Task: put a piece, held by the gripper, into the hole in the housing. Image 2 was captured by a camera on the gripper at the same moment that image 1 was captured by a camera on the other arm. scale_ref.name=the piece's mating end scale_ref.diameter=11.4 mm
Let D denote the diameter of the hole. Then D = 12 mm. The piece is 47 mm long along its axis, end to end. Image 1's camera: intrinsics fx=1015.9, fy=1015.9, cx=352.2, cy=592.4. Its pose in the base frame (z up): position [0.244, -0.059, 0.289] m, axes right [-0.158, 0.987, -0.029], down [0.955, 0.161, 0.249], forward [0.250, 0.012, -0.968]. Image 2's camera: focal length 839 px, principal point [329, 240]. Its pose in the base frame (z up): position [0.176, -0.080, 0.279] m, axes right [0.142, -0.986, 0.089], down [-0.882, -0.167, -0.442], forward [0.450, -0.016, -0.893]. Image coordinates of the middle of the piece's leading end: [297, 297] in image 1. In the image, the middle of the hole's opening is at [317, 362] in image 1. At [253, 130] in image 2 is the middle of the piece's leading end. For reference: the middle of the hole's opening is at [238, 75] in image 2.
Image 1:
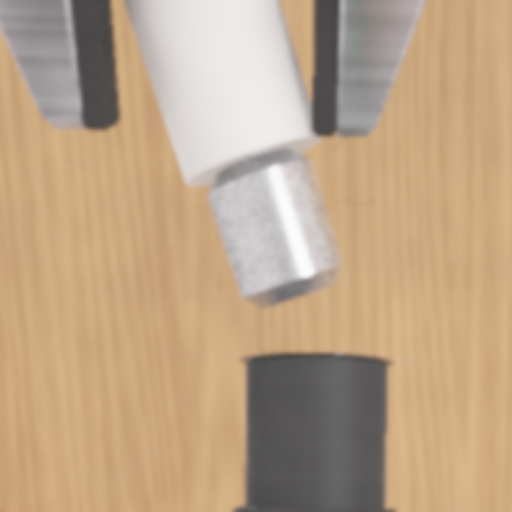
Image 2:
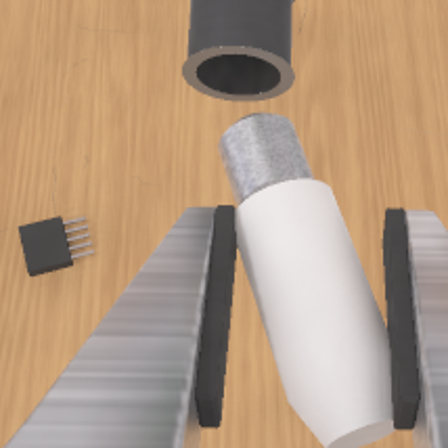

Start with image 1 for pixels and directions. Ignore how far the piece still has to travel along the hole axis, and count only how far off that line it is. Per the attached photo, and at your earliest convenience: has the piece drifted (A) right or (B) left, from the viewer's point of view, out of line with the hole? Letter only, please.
B
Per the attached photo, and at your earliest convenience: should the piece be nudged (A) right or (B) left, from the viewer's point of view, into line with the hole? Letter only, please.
A
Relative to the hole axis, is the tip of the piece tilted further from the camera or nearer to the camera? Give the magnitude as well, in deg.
10° further
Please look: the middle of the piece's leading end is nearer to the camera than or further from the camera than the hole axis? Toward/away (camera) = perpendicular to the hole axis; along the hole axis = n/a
Further
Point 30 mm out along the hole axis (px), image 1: [320, 59]
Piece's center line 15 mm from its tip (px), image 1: [250, 151]
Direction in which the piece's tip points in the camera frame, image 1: [0.31, 0.91, 0.27]
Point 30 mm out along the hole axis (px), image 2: [229, 278]
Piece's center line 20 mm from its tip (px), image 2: [295, 247]
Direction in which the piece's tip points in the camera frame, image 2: [-0.32, -0.84, 0.44]
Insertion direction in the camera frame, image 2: [0.01, -0.95, 0.31]
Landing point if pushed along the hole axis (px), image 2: [254, 86]
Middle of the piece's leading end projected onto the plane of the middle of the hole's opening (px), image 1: [297, 365]
